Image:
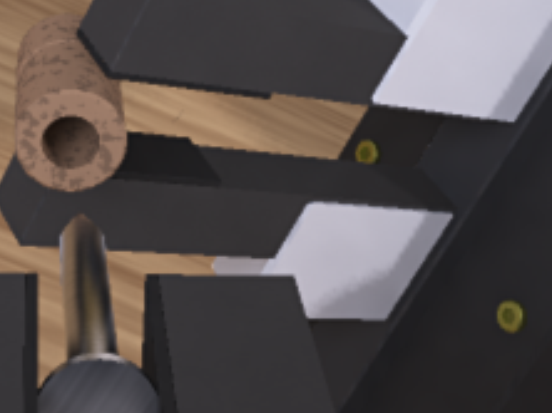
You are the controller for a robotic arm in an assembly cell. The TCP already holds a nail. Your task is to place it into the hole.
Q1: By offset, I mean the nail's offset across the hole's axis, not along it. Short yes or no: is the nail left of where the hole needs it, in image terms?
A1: No

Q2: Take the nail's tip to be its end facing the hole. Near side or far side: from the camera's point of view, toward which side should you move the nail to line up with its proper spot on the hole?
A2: Far side

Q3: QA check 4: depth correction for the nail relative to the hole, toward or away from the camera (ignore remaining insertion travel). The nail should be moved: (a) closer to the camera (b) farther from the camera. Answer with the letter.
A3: b

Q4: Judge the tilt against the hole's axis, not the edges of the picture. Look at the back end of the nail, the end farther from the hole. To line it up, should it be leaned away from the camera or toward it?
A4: Away

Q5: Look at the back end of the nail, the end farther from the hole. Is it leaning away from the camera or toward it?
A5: Toward it
